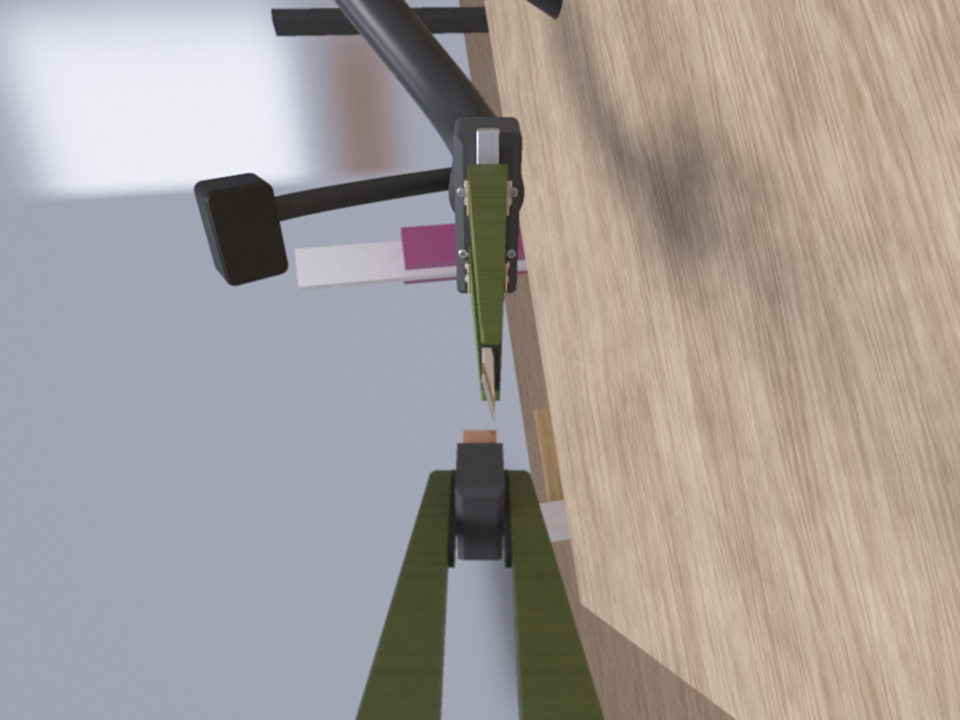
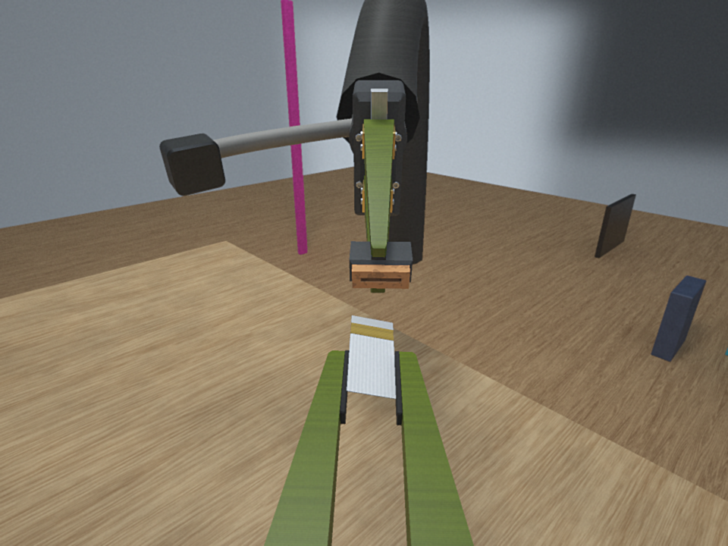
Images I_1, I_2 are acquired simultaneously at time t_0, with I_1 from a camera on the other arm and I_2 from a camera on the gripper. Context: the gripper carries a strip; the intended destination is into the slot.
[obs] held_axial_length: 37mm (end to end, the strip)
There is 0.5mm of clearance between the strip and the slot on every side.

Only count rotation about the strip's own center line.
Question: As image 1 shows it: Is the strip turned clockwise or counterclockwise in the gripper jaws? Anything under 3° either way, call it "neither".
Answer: counterclockwise

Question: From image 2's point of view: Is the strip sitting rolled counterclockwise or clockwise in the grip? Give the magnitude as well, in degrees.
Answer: clockwise, 13°
